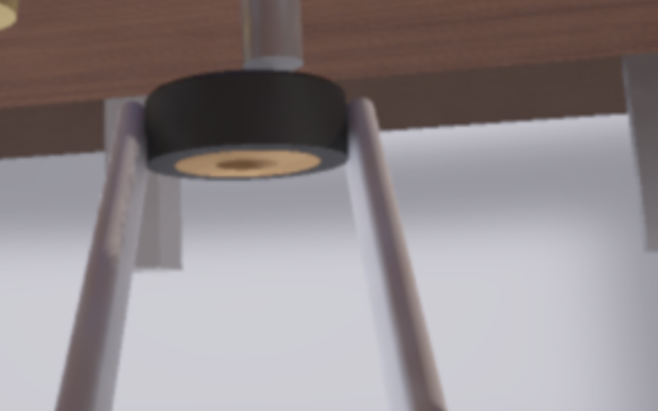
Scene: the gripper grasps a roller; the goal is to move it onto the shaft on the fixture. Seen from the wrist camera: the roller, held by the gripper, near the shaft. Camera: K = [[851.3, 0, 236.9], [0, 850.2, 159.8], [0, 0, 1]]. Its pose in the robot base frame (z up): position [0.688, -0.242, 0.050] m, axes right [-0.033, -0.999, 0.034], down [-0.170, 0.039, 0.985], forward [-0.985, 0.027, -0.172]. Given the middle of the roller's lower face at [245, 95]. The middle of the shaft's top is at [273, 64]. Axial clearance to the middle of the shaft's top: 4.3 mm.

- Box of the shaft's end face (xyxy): [243, 55, 303, 72]
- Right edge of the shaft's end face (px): [303, 63]
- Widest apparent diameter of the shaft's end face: 60 px
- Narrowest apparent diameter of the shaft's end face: 17 px
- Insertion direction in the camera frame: [-0.03, -0.98, 0.17]
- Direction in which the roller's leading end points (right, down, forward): [-0.03, -0.98, 0.18]
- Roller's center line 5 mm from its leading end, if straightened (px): [246, 130]
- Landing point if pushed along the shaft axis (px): [244, 66]

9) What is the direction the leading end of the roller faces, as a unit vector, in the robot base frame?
[-0.01, 0.00, -1.00]

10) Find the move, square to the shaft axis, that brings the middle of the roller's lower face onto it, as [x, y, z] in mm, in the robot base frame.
[0.4, -4.1, 0.0]

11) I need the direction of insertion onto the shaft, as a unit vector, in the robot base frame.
[0.00, 0.00, -1.00]
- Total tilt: 0.4°
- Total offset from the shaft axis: 4.2 mm
